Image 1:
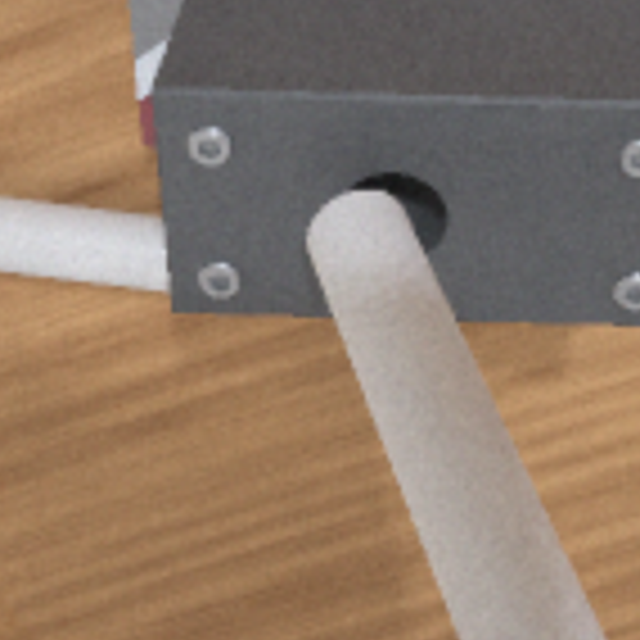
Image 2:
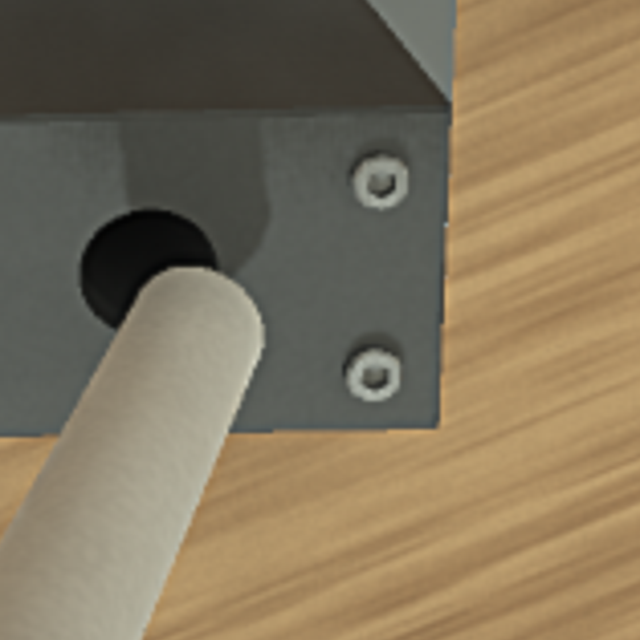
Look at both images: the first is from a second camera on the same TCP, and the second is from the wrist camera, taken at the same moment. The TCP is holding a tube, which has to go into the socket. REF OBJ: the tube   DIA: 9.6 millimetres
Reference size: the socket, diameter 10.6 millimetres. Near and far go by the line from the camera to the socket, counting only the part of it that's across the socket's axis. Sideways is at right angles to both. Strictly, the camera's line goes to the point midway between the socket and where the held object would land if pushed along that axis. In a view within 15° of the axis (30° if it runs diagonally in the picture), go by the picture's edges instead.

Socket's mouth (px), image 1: (393, 217)
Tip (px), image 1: (357, 232)
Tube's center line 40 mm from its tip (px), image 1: (494, 552)
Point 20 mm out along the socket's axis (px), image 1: (370, 362)
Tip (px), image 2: (197, 326)
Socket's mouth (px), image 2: (148, 273)
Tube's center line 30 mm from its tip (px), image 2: (95, 537)
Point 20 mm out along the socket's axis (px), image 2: (193, 404)
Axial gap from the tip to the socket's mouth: 4.9 mm
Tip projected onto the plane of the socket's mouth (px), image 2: (186, 297)
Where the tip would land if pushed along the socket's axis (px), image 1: (362, 199)
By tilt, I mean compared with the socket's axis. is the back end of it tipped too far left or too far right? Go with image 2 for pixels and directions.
left
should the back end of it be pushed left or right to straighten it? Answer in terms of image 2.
right
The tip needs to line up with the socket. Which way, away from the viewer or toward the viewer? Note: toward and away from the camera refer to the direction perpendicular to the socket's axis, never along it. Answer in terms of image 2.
Toward
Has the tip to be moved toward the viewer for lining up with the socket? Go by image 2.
Yes
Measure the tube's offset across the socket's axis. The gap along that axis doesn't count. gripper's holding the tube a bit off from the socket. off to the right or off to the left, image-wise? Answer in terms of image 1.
to the left
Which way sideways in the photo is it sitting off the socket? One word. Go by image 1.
left
